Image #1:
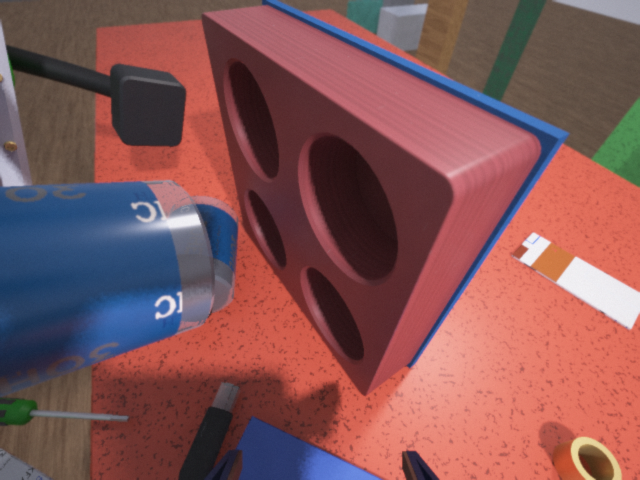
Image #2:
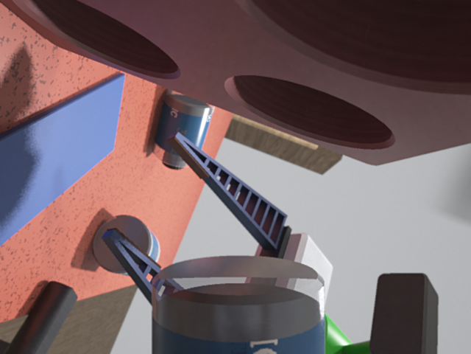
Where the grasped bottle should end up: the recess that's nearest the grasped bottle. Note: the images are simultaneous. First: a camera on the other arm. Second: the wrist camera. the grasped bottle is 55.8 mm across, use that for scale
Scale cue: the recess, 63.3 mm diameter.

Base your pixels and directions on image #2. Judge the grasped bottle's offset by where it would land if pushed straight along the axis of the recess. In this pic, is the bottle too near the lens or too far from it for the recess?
Too near

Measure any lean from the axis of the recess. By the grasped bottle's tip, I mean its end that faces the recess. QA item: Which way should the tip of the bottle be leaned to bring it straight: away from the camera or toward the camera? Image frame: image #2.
The tip should be leaned 5° away from the camera.

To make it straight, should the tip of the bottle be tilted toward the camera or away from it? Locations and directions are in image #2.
The tip should be tilted 5° away from the camera.

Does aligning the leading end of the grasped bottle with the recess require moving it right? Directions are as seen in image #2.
yes

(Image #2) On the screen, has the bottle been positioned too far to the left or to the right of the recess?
It has been positioned too far to the left.

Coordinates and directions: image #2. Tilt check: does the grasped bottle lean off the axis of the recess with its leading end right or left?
left
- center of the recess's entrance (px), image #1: x=340, y=214
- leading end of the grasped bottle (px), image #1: x=183, y=254
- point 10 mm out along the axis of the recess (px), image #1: x=320, y=223
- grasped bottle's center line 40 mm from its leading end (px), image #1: x=48, y=280
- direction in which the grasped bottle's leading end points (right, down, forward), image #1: [0.73, -0.17, 0.66]
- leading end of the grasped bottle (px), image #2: x=238, y=271
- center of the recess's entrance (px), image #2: x=305, y=116
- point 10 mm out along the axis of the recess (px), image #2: x=296, y=140
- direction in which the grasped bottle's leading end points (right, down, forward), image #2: [0.00, -1.00, 0.00]
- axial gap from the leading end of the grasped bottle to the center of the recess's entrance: 60.9 mm
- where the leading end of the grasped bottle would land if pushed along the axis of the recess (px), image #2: x=302, y=101
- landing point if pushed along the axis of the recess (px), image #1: x=316, y=198

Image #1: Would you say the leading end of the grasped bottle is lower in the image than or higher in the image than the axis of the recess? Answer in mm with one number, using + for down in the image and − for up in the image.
-10.2

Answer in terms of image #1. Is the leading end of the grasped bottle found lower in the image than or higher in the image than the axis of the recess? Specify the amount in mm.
higher, 10.2 mm
